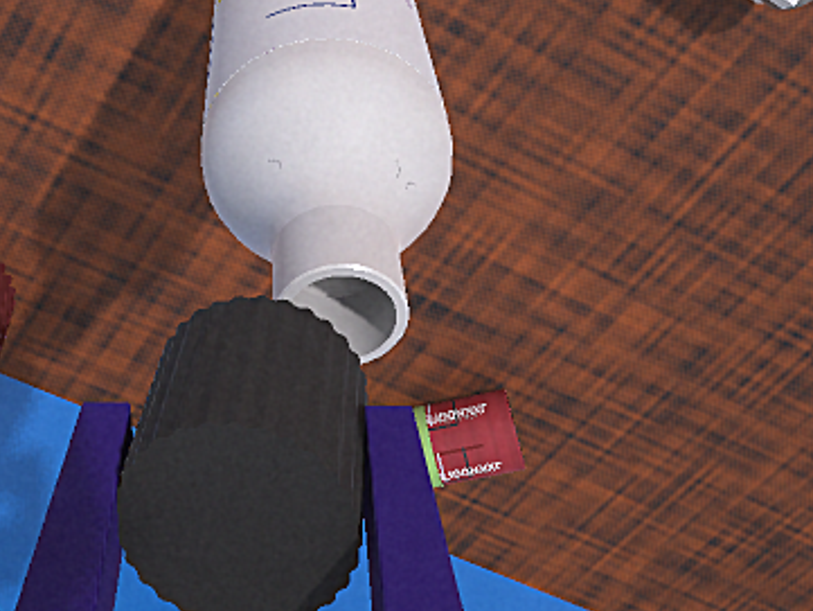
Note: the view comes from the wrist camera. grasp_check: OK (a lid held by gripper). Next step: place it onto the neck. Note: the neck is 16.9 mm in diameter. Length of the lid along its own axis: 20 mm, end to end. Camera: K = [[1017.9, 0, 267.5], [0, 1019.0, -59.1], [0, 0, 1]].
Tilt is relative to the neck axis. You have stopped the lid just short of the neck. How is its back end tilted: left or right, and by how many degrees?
Left, 7°

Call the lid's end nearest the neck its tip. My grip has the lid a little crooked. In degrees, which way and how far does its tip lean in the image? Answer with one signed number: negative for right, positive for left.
-7°

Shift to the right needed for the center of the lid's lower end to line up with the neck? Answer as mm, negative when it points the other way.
9.8

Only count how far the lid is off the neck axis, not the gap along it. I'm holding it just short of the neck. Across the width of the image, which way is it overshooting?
To the left.

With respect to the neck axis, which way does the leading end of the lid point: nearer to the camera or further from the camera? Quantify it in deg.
further, 10°

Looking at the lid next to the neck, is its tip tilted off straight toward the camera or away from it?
Its tip is tilted off away from the camera.

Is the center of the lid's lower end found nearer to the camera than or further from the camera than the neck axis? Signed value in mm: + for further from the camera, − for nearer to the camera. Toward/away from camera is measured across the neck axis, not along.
-1.0

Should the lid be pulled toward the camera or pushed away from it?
pushed
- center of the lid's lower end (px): [261, 388]
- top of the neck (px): [341, 318]
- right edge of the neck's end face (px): [409, 316]
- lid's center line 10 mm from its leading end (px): [249, 453]
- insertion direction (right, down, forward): [0.00, -0.42, 0.91]
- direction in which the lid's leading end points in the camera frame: [0.12, -0.26, 0.96]
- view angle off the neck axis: 45°
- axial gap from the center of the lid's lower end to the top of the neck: 10.9 mm
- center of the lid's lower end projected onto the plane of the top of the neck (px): [262, 315]
